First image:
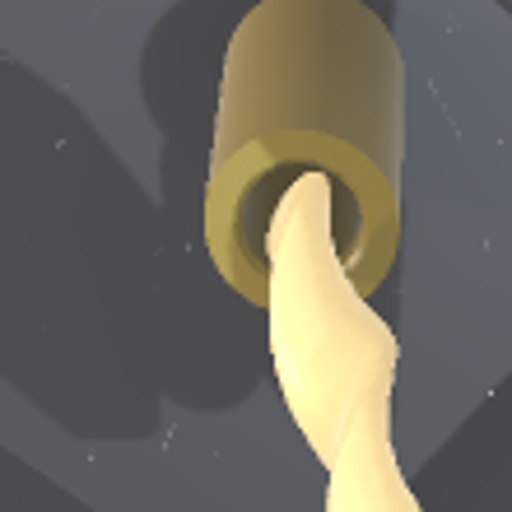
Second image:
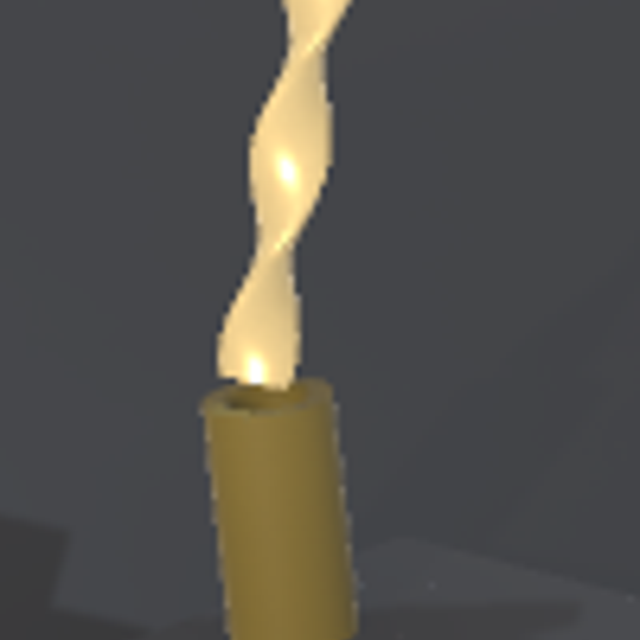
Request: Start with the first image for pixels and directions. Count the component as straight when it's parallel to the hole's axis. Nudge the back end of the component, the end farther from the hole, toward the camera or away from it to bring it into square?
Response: Toward the camera
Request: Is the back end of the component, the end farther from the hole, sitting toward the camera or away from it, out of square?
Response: Away from it
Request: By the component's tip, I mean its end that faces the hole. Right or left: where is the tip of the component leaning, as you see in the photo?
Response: left
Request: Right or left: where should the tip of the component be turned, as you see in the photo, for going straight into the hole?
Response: right
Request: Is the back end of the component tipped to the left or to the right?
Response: right
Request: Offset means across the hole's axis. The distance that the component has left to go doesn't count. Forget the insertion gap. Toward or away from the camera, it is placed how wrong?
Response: Too much toward the camera
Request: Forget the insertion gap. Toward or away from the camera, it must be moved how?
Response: Away from the camera
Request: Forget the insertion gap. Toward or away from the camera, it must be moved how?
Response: Away from the camera
